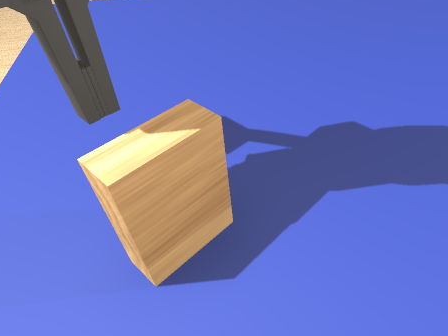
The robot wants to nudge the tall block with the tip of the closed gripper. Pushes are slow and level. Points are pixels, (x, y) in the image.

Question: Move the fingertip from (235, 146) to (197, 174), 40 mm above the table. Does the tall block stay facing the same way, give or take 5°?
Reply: Yes
